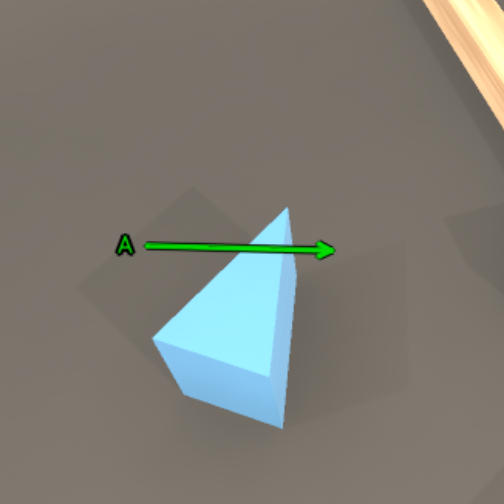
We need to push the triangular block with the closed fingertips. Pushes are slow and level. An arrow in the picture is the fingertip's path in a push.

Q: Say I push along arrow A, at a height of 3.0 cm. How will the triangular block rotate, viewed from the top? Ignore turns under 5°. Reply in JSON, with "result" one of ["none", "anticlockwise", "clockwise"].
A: {"result": "clockwise"}
